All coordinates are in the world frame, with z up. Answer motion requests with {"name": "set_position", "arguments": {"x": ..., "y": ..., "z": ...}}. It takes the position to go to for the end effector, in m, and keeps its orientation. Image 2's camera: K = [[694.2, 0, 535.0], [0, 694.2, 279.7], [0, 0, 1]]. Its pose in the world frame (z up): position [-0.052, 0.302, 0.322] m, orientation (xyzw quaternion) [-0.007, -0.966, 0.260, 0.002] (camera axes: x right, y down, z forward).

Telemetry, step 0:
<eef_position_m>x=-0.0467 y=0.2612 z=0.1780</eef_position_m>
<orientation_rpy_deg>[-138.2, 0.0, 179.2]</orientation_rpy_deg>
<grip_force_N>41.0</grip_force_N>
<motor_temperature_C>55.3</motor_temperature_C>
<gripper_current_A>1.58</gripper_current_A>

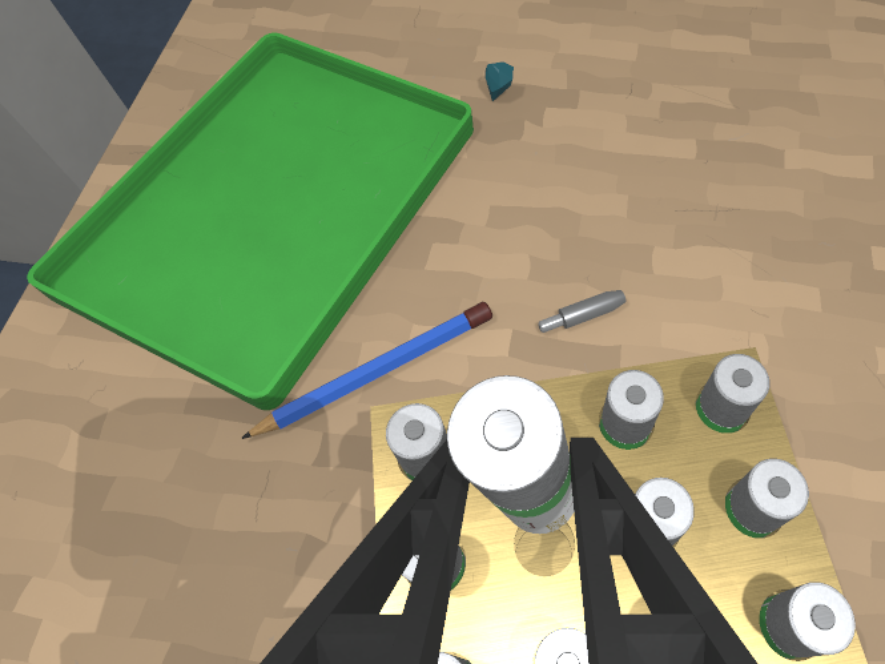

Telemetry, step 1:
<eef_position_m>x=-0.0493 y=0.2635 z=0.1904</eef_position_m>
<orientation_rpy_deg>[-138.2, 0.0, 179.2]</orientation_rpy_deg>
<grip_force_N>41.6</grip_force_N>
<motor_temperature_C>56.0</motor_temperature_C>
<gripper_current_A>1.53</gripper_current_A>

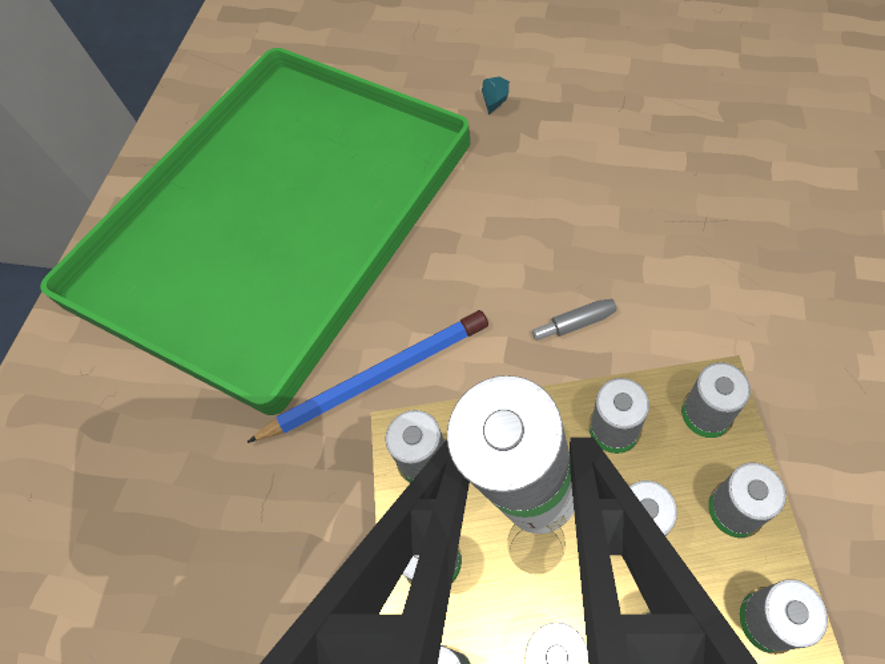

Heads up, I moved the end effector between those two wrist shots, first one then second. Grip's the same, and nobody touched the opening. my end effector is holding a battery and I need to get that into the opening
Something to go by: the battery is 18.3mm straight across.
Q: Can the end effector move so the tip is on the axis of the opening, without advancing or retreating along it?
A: {"name": "set_position", "arguments": {"x": -0.0485, "y": 0.2611, "z": 0.1904}}
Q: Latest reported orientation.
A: [-138.2, 0.0, 179.2]
